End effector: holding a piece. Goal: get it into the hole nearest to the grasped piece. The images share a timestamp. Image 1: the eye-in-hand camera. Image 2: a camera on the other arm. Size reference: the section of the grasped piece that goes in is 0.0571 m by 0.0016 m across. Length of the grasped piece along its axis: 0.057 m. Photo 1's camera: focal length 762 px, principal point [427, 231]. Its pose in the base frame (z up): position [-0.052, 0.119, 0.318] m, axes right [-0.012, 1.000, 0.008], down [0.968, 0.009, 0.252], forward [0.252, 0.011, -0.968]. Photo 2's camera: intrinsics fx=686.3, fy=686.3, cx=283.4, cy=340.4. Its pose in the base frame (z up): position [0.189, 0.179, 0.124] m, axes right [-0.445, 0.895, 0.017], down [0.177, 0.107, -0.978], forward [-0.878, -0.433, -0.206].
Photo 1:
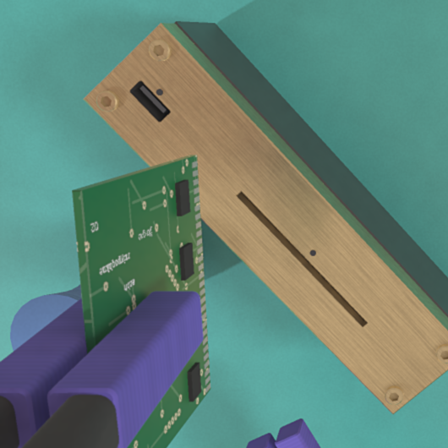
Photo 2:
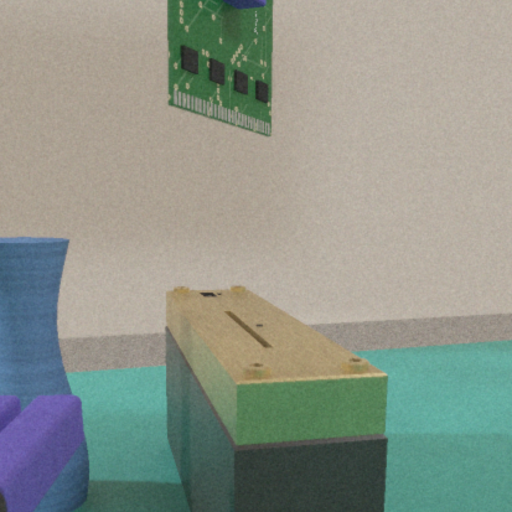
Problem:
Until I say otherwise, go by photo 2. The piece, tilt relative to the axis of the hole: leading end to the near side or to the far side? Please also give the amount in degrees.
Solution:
3.7° to the near side
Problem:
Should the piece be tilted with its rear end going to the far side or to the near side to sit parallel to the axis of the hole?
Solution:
Near side
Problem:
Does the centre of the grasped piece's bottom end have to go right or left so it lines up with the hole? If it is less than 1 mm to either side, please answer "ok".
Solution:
Right
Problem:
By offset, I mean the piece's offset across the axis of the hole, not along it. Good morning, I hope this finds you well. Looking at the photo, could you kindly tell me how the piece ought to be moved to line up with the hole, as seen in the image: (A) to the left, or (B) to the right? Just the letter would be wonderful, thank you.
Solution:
B
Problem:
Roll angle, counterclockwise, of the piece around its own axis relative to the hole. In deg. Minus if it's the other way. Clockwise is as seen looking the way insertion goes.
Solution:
-41.2
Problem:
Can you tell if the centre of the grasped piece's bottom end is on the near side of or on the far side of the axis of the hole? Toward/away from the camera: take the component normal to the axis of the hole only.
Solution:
Far side
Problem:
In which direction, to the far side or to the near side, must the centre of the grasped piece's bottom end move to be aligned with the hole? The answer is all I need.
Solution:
Near side
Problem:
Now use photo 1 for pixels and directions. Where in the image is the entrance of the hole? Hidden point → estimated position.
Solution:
[303, 261]
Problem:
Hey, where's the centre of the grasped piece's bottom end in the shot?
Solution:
[201, 275]
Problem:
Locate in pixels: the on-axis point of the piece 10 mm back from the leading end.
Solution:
[187, 286]
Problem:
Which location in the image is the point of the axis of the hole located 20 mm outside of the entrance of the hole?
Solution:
[293, 281]
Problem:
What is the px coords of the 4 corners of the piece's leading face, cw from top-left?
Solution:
[190, 158], [197, 158], [210, 385], [204, 385]
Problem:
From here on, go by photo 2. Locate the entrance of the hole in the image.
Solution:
[245, 326]
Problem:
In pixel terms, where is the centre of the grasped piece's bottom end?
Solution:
[226, 122]
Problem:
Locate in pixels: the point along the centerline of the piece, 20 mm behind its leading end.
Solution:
[226, 53]
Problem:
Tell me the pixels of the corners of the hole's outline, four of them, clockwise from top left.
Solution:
[223, 310], [230, 310], [274, 347], [265, 347]
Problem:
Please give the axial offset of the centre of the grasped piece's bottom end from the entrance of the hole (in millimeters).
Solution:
58.4
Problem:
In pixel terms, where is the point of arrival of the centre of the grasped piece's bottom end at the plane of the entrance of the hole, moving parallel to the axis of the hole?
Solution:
[226, 314]
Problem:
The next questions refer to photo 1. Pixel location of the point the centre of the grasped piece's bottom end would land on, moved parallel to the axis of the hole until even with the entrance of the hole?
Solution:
[253, 217]
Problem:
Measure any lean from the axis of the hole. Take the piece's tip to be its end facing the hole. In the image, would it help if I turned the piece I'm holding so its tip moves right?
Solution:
No
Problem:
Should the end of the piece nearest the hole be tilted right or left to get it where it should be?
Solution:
left
